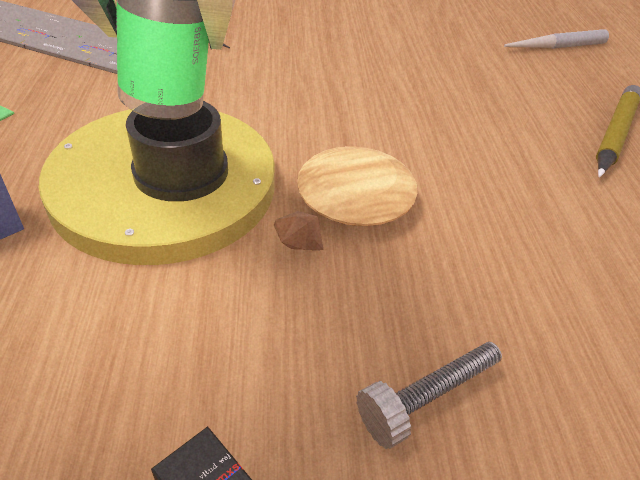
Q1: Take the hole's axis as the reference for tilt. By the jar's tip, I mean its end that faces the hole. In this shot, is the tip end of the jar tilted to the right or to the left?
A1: It's tilted to the left.
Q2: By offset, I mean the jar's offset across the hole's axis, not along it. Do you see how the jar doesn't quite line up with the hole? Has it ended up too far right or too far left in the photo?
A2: It's ended up too far left.
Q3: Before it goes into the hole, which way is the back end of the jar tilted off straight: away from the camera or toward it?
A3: The back end is tilted 1.9° away from the camera.
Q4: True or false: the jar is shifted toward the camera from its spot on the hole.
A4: True
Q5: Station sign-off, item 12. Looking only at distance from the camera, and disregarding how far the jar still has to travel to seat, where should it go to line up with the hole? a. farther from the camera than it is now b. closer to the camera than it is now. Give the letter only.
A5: a
